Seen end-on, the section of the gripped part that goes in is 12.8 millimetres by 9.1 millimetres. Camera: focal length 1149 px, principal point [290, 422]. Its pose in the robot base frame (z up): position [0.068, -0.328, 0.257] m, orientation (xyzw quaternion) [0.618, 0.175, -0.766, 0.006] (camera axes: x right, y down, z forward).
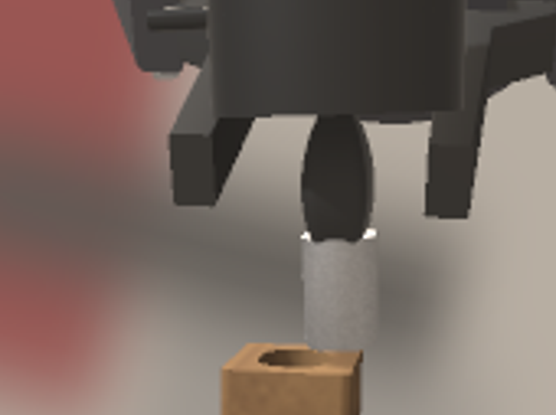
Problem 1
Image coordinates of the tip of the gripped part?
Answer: [341, 341]

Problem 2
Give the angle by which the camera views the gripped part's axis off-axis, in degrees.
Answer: 78.1

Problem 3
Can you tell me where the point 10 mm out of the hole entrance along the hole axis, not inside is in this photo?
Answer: [296, 281]

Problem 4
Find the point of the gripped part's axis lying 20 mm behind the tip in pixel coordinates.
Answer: [339, 184]

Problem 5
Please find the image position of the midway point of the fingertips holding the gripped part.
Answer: [318, 176]

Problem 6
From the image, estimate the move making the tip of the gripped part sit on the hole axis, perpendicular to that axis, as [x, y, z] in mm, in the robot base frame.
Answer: [-0.4, -1.2, 6.1]

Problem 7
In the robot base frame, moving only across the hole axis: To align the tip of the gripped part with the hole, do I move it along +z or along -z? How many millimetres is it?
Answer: 6.1 mm +z

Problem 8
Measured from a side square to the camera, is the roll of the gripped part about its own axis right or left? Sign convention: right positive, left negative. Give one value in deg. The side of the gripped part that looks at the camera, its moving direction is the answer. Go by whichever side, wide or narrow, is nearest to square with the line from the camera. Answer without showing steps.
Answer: -6.0

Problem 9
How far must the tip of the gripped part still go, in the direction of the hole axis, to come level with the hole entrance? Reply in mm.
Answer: 2.6 mm

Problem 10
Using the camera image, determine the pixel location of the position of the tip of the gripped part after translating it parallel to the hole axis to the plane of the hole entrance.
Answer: [341, 361]

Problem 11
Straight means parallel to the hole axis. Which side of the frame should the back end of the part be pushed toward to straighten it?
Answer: Right

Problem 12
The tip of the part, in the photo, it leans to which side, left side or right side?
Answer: right

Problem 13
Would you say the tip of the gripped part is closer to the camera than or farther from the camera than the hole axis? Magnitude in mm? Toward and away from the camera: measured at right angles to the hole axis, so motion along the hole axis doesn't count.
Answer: Can't tell exactly from this view: somewhere between 9.0 mm closer and 1.0 mm farther. A closer look or another angle would help.

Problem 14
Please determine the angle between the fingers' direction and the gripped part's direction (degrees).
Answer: 70.3

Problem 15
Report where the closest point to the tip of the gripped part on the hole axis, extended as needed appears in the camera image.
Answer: [295, 338]

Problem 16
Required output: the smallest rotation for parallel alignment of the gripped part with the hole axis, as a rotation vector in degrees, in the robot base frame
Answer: [-2, -1, 3]

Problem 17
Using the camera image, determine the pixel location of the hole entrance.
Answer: [295, 357]
